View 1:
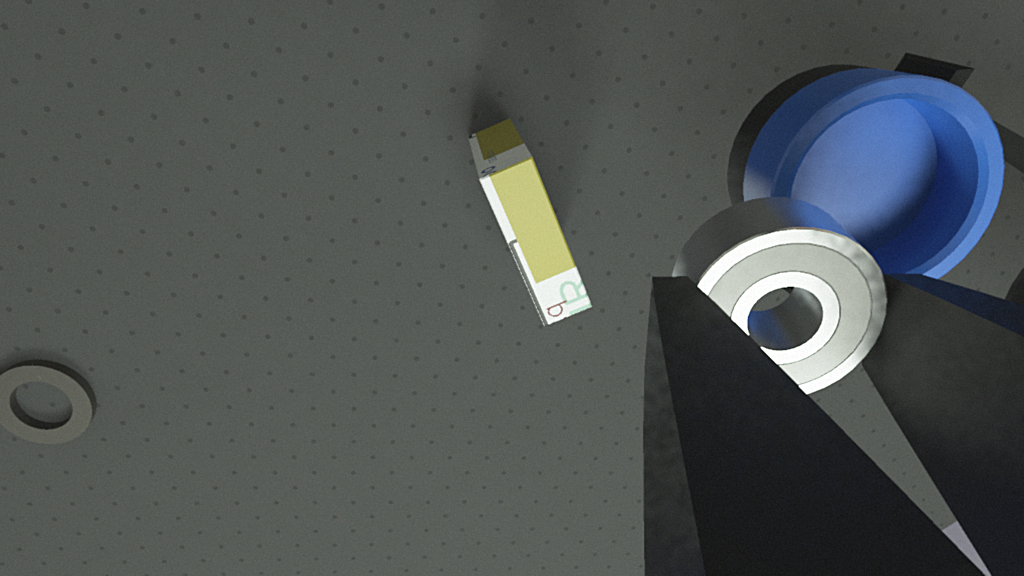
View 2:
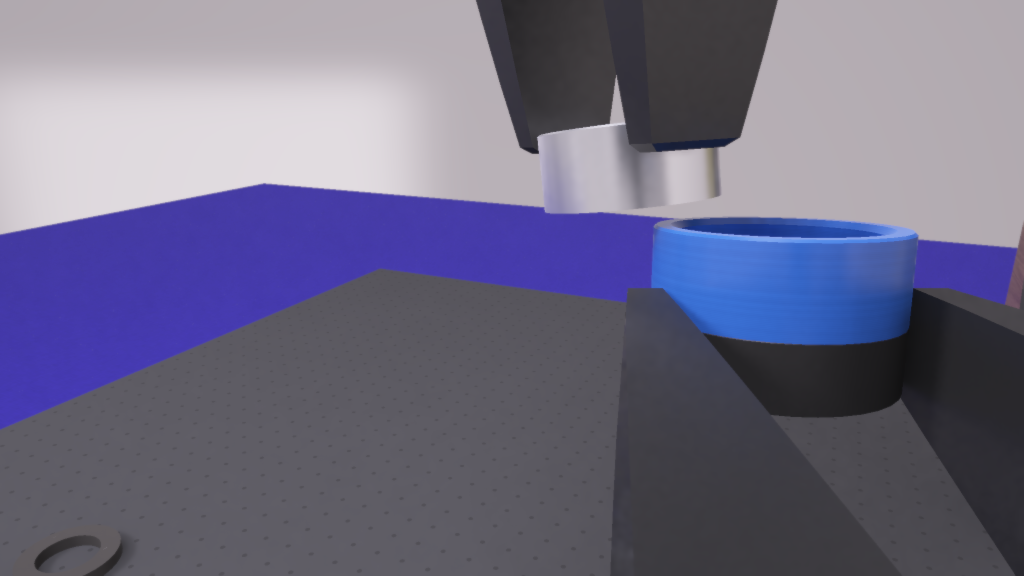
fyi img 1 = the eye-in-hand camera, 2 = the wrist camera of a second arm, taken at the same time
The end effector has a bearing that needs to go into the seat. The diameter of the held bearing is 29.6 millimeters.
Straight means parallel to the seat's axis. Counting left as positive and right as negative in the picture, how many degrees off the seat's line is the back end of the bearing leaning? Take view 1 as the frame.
3°

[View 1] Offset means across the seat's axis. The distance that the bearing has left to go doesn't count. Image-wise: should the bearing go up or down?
Up

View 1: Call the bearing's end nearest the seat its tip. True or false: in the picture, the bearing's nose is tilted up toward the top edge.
True

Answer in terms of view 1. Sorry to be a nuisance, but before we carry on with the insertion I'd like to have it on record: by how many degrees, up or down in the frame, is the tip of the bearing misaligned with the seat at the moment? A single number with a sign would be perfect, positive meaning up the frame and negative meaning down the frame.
+5°

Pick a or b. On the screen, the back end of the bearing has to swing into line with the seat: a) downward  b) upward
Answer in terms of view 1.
b

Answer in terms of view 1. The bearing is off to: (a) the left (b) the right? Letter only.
a

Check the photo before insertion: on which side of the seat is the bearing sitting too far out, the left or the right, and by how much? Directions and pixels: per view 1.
The left, 19.6 mm

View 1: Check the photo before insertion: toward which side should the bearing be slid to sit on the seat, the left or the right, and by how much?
The right, 19.6 mm
